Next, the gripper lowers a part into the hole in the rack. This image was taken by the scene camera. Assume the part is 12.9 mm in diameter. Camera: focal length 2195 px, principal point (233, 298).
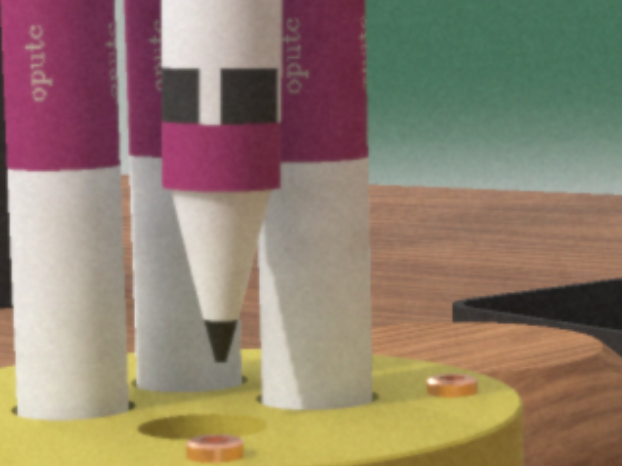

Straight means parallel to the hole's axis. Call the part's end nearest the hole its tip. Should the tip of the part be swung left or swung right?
It should be swung right.
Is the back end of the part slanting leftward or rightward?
It slants rightward.
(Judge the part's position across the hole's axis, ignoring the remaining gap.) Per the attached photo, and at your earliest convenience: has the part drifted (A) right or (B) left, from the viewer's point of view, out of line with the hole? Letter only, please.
A
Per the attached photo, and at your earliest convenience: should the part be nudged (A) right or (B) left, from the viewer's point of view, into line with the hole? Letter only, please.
B
